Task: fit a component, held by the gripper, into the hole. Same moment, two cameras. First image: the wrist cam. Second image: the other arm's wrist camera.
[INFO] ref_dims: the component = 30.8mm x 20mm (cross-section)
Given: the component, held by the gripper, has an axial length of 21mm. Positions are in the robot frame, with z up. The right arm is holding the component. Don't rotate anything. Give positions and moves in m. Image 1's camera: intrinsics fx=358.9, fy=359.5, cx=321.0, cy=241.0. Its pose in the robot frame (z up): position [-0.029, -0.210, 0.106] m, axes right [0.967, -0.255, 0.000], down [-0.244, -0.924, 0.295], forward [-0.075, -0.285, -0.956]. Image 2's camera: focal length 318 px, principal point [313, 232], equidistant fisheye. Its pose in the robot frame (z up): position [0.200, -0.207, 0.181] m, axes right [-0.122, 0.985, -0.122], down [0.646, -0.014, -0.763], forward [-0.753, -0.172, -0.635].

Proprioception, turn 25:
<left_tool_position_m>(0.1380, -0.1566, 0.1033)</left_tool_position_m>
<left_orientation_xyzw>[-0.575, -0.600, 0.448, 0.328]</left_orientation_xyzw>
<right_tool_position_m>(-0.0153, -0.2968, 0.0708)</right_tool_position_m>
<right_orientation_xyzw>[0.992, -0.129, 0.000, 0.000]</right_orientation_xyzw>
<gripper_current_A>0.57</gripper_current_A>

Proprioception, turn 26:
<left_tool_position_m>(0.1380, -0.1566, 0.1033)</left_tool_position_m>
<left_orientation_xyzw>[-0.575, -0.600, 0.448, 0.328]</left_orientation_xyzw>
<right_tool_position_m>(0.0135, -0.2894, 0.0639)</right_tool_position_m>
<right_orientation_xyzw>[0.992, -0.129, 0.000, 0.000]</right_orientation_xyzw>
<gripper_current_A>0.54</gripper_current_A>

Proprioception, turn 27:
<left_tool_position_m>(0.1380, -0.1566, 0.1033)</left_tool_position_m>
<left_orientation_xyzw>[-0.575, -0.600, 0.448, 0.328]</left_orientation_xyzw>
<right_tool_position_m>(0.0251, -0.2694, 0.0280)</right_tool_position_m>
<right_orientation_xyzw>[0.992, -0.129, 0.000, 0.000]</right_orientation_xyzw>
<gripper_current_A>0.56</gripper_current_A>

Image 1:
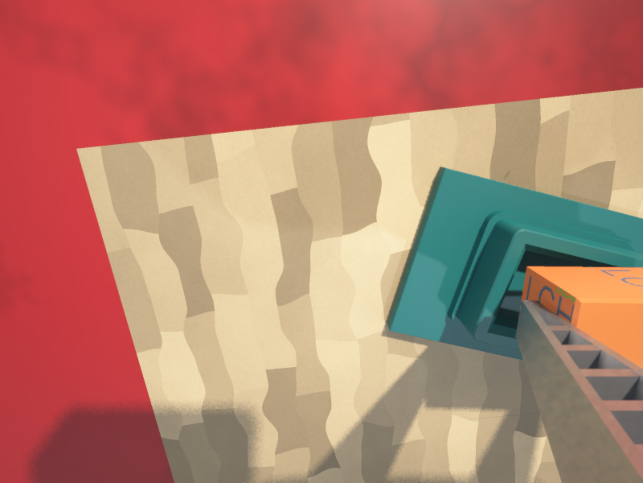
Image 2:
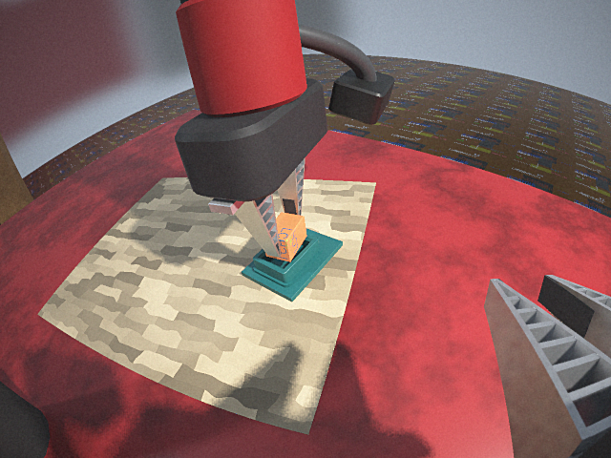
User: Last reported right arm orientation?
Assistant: [0.992, -0.129, 0.000, 0.000]

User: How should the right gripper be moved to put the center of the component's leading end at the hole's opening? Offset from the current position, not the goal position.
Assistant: (-0.0009, -0.0018, -0.0025)
